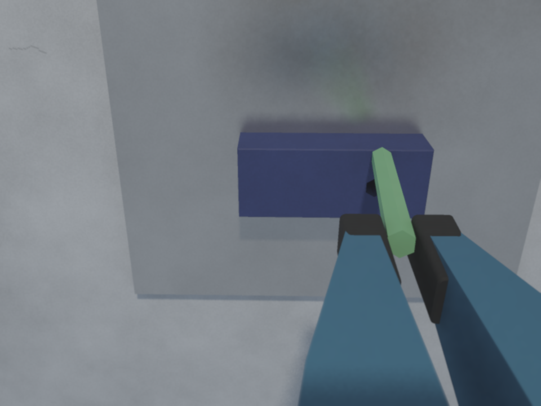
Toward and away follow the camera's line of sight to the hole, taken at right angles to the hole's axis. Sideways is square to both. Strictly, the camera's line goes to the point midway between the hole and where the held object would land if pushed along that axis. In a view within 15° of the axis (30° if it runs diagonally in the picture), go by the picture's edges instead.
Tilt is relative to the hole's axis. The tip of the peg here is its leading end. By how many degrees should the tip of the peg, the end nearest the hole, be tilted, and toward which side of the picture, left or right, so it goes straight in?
4° to the left
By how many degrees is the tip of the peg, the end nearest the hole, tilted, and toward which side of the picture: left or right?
4° to the right
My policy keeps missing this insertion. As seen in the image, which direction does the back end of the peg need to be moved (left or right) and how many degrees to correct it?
Right, 4 degrees
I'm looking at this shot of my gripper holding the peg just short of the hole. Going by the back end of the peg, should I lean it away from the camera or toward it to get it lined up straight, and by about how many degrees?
Away from the camera, 7°
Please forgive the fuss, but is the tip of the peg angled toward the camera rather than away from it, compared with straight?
No
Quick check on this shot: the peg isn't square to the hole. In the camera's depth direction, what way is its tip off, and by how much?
Away from the camera, 7°
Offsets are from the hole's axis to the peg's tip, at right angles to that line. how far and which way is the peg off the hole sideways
6 mm right
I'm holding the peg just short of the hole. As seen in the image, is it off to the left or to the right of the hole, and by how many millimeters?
To the right, 6 mm
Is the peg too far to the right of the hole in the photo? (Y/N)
Y
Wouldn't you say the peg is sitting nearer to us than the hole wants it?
Yes
